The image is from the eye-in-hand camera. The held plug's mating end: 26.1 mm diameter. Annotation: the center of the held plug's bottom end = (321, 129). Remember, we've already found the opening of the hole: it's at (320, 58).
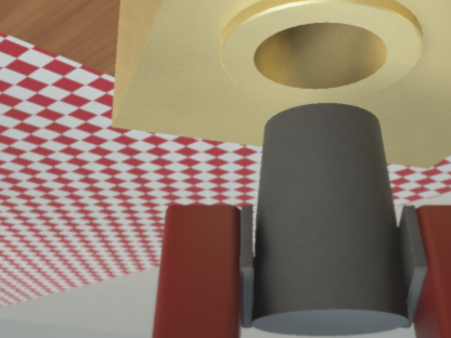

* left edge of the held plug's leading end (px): (264, 131)
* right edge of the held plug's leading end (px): (379, 126)
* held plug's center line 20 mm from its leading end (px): (325, 226)
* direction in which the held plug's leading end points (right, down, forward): [0.00, -0.93, 0.36]
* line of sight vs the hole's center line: 61 degrees
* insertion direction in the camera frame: [0.00, -0.94, 0.35]
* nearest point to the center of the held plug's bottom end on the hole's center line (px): (322, 126)
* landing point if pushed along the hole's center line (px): (319, 61)

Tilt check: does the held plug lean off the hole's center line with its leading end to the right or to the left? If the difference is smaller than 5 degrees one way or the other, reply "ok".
ok

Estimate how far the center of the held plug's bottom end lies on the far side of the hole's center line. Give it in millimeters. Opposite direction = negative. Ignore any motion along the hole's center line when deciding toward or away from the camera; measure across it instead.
1.3

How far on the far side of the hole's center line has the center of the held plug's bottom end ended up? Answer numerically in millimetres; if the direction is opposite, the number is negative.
1.3

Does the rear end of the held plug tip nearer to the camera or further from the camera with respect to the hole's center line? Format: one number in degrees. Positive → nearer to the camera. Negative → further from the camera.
1

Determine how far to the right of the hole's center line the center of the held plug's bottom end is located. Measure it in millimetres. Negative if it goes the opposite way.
-0.2

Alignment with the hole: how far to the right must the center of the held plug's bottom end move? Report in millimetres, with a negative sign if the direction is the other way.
0.2
